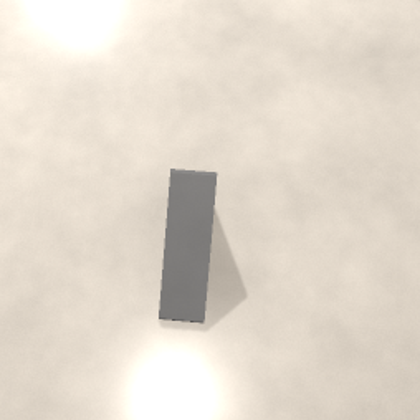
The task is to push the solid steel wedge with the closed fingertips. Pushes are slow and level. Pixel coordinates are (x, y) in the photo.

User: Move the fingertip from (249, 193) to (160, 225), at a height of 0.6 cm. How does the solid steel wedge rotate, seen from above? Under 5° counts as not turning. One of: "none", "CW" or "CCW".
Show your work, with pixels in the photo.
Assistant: In the photo, it goes mostly left.
The center of mass is at (188, 232).
The push's line passes above the center of mass.
Pushing left, above the center of mass, turns it counterclockwise.
Answer: CCW
